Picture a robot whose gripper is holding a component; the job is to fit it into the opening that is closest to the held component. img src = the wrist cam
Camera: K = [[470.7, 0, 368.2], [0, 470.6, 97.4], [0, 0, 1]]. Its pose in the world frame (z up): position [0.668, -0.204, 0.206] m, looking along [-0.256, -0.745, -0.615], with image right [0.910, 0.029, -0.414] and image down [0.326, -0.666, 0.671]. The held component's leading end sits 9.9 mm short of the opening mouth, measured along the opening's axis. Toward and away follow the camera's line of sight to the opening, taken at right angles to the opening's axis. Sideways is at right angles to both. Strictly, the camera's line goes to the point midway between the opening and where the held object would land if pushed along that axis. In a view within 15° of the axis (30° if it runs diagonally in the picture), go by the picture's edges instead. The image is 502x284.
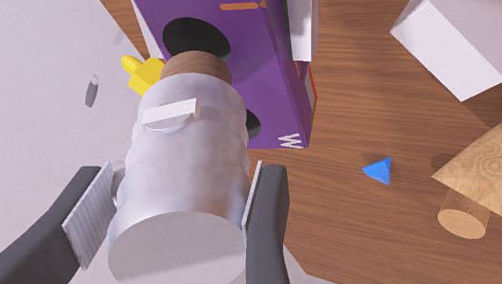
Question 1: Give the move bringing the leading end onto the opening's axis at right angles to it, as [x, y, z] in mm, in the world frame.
[-1.2, 8.8, 0.0]
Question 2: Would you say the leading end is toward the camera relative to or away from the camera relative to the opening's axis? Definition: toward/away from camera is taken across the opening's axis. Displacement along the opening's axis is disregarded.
Away
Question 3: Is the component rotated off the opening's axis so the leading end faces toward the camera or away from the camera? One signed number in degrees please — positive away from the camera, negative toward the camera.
18
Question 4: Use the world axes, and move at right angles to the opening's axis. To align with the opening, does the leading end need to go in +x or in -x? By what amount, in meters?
-x, 0.0012 m
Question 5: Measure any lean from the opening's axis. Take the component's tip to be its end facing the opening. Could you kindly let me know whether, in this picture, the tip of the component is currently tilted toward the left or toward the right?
The tip is tilted toward the left.
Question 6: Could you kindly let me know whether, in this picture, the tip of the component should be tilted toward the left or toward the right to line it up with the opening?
The tip should be tilted toward the right.
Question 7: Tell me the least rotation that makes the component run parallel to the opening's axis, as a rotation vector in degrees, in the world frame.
[11, -17, -3]
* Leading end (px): (197, 78)
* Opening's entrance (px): (196, 45)
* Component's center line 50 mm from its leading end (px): (190, 164)
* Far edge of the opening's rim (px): (187, 65)
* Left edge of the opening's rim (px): (163, 29)
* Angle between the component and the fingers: 13°
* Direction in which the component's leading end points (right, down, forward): [-0.25, -0.55, 0.80]
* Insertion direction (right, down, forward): [0.05, -0.71, 0.70]
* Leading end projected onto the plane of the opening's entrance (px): (204, 62)
